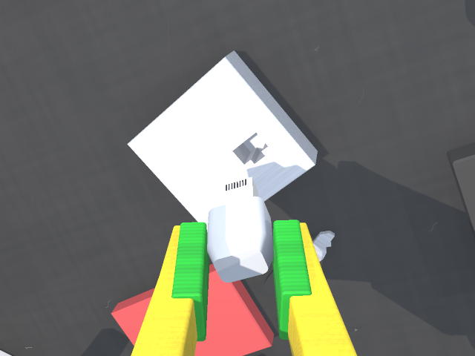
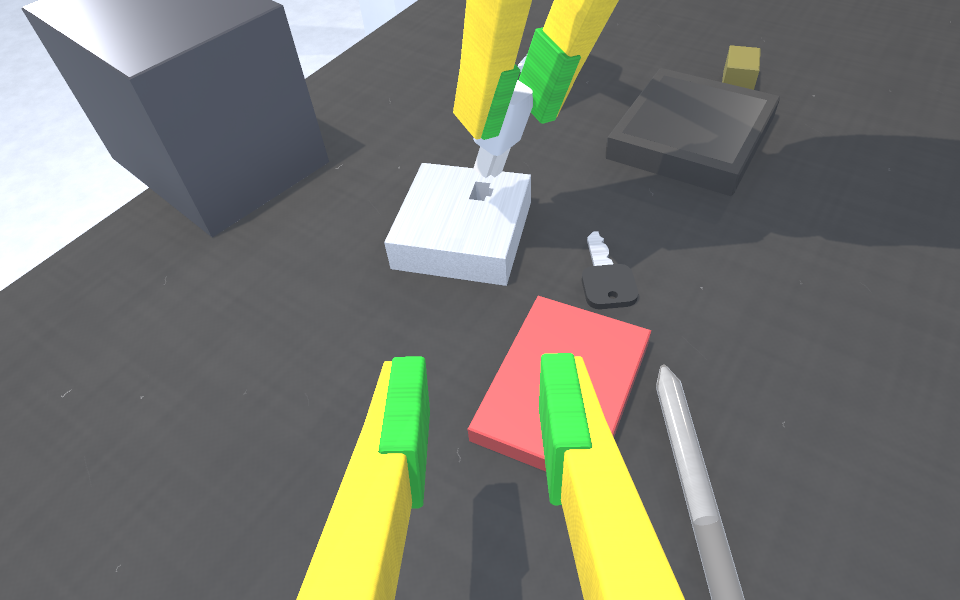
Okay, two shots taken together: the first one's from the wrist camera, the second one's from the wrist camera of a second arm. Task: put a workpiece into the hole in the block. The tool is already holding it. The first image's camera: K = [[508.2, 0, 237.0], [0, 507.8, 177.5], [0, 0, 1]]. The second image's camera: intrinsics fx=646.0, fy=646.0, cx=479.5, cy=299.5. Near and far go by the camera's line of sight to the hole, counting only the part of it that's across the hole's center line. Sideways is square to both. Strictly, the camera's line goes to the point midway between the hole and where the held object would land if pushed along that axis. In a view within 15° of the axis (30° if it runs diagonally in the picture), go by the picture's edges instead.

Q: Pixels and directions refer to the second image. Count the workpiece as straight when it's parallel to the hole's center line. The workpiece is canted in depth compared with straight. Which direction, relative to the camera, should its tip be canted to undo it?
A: Toward the camera
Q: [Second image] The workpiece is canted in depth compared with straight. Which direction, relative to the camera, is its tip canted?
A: Away from the camera
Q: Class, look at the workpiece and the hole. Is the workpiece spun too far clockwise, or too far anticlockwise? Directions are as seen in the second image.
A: clockwise
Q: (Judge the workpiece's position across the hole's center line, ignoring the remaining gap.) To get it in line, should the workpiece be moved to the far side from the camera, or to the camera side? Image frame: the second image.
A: To the far side from the camera, 7.5 mm.
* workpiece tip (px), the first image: x=239, y=188
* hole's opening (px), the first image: x=250, y=148
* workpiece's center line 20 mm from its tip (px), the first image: x=240, y=226
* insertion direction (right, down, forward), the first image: [0.19, -0.37, 0.91]
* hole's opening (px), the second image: x=479, y=191
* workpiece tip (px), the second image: x=487, y=167
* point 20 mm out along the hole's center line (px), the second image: x=476, y=153
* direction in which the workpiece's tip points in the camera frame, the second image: [-0.23, 0.57, 0.79]
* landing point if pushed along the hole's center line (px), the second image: x=489, y=201
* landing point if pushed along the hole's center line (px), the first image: x=248, y=169
